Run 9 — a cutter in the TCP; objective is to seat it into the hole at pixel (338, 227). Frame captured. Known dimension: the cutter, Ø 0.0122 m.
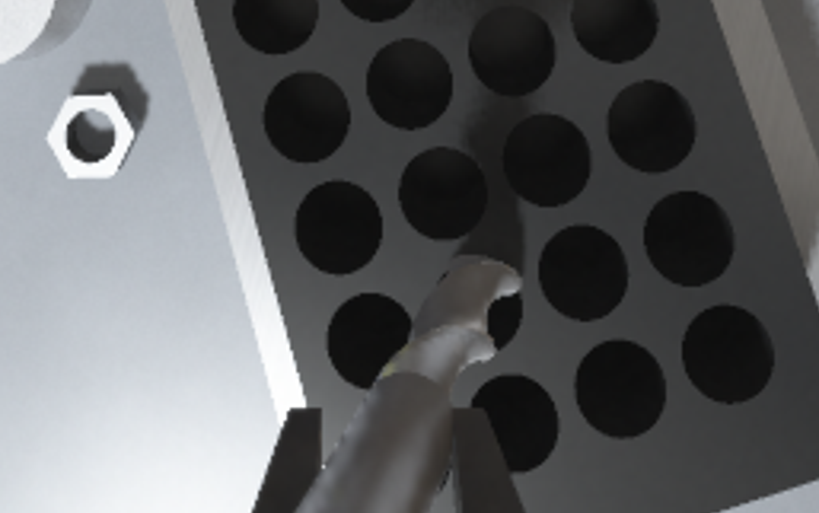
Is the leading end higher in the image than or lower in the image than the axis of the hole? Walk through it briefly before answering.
Leading end at (485, 274), hole at (338, 227)
Gap along the axis ≈ 1.1 mm
Pushed straight in, it lands at (485, 272)
Its miss has a component of 43.2 px toward the bottom of the picture
Scale that way ≈ 6.47 px/mm
Offset = 43.2 / 6.47 = 6.7 mm
=> Lower
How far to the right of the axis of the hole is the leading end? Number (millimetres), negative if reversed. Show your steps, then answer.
Leading end at (485, 274), hole at (338, 227)
Gap along the axis ≈ 1.1 mm
Pushed straight in, it lands at (485, 272)
Its miss has a component of 146.3 px to the right
Scale that way ≈ 6.04 px/mm
Offset = 146.3 / 6.04 = 24.2 mm
=> +24.2
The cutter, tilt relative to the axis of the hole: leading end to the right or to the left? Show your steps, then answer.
Leading end at (485, 274)
50 mm back along its center line: (428, 387)
If it were straight, that would be at (493, 385)
The difference has a component of 65.2 px to the left
At about 7.72 px/mm, that's 65.2 / 7.72 = 8.4 mm
Its tail end leans asin(8.4 / 50) = 10° that way, so its leading end points to the right
=> Right
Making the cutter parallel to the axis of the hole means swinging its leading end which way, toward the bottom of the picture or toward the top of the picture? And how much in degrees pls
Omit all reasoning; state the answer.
Down, 1 deg
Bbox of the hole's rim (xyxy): [294, 180, 382, 274]
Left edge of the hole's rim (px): (294, 226)
